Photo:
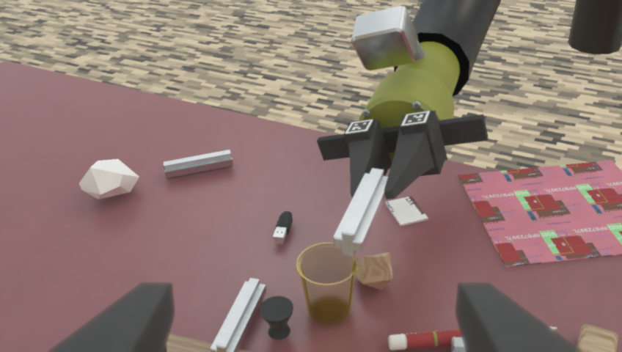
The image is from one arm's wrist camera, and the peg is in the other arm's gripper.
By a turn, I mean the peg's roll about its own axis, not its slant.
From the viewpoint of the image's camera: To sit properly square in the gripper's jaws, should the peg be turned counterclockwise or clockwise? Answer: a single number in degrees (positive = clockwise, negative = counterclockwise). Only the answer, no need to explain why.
-17
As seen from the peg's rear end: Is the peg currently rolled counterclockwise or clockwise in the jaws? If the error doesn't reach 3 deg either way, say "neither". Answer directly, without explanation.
counterclockwise
